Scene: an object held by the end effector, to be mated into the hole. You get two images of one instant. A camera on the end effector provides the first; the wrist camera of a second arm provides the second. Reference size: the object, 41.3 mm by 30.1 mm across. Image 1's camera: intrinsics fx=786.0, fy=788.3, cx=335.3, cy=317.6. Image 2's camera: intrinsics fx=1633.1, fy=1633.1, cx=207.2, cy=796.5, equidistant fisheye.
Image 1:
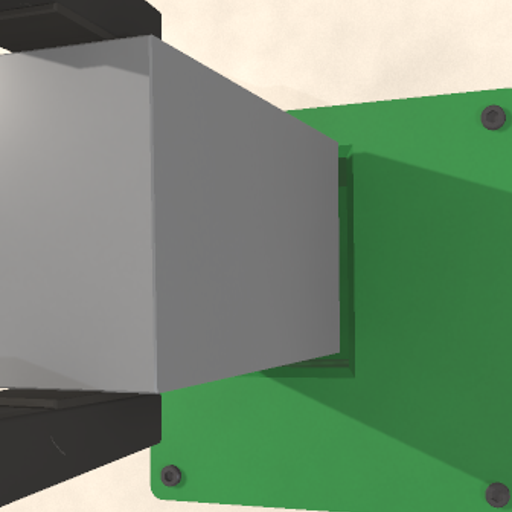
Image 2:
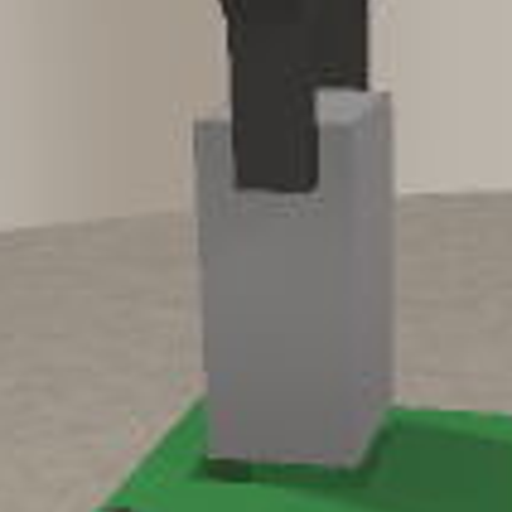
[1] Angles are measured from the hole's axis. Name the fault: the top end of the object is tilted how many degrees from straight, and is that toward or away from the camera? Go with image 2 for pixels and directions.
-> 1.6 degrees toward the camera
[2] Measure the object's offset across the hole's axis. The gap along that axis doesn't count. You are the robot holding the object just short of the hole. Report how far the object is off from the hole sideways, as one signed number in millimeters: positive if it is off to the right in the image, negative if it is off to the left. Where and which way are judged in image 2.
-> +1 mm
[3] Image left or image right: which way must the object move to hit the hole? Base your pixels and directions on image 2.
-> Image left
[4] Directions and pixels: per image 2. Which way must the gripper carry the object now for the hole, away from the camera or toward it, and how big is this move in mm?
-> Toward the camera, 2 mm.
